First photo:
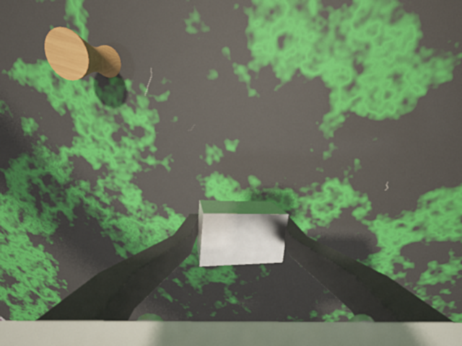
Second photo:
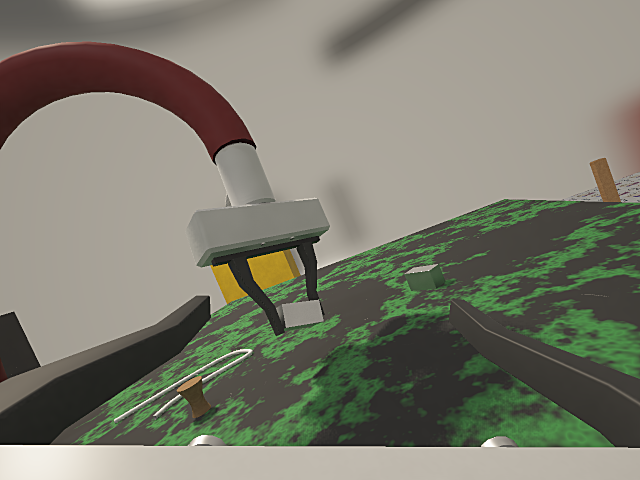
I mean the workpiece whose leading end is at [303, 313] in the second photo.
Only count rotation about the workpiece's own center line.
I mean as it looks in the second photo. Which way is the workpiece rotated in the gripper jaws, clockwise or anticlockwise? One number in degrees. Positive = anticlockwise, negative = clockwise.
-13
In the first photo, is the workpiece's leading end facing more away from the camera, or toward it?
Away
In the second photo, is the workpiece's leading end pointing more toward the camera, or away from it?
Toward
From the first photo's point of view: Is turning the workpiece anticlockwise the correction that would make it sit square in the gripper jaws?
No
